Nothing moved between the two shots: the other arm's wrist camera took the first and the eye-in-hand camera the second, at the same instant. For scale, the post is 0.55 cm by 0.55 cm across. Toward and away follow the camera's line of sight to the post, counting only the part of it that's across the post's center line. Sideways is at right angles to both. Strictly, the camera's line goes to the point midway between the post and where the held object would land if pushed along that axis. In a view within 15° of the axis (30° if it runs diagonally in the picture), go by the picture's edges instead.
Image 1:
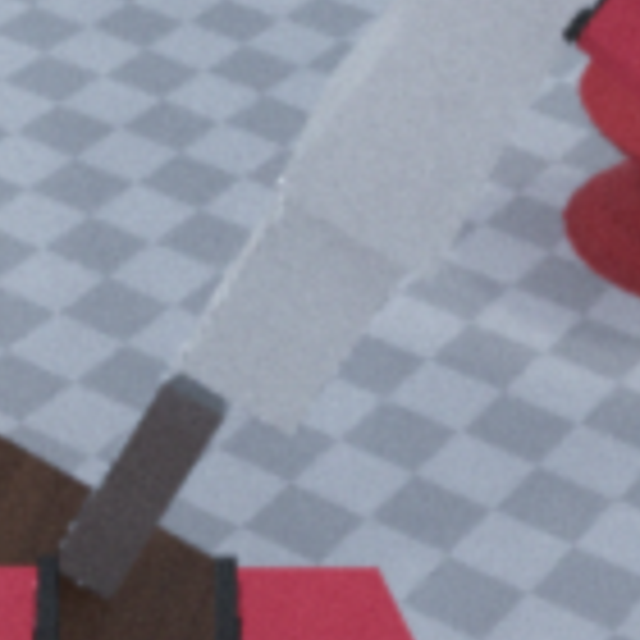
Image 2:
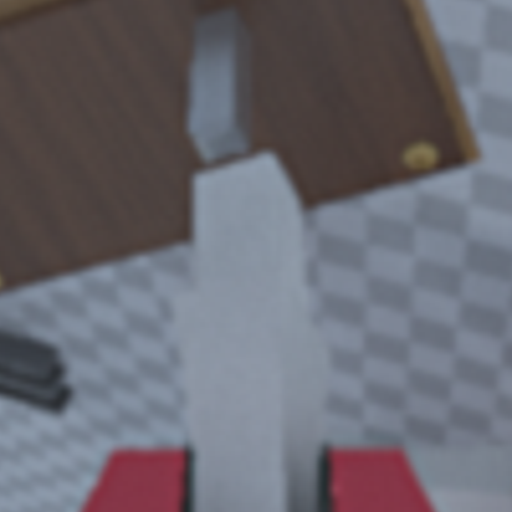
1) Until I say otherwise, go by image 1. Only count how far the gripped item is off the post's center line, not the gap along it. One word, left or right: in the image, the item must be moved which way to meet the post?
left
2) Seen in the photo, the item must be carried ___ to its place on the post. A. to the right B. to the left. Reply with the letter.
B
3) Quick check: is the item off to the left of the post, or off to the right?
It's off to the right.
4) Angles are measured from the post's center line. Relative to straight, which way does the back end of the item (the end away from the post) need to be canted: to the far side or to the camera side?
Far side
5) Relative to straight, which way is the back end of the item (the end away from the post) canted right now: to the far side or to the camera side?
Camera side
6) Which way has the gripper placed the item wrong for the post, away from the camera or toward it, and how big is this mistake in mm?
Toward the camera, 3 mm.
